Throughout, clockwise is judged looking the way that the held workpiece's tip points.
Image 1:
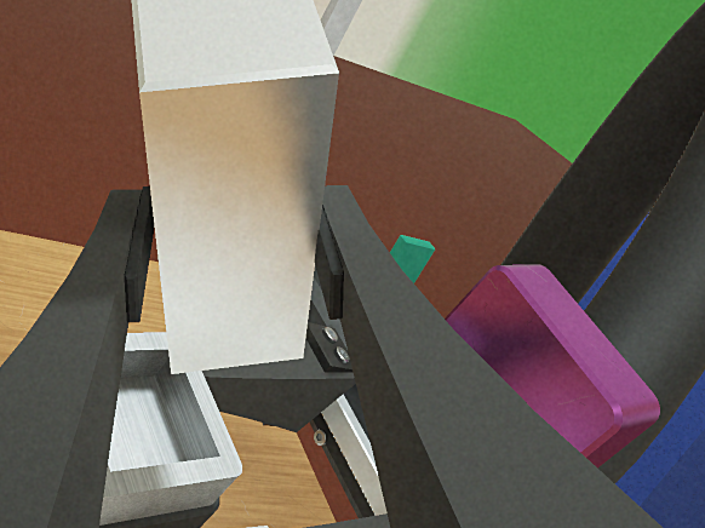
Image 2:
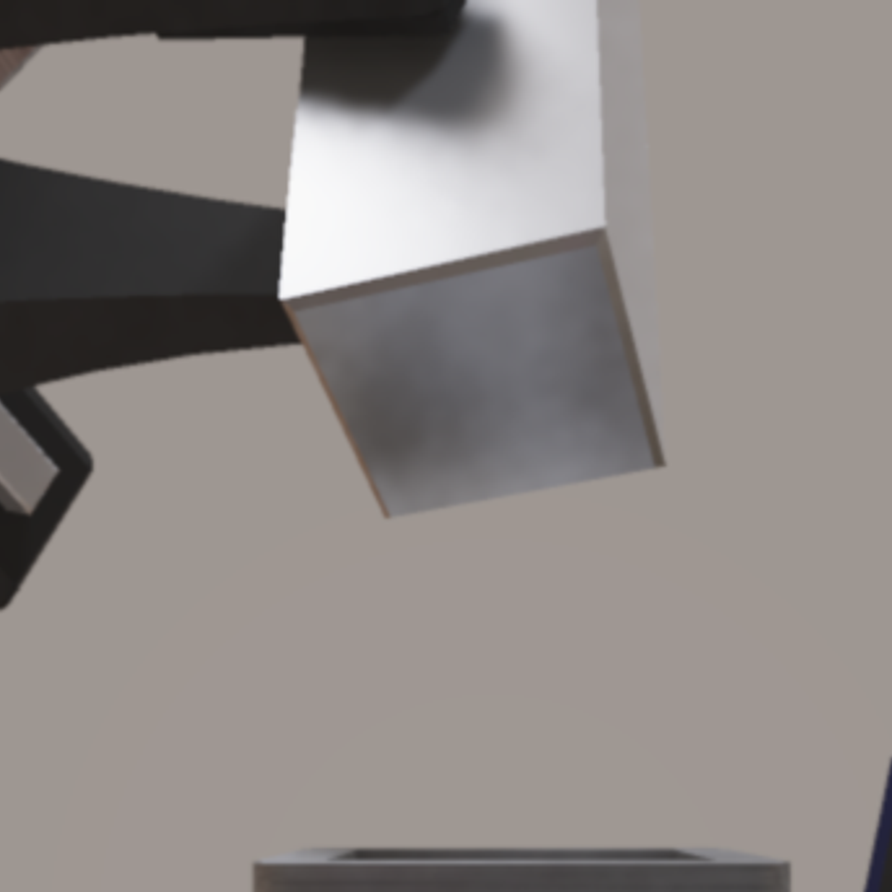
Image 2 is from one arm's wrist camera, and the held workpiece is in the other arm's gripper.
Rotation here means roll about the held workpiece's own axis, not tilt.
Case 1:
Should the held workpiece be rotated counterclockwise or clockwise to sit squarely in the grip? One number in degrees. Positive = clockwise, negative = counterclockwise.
+6
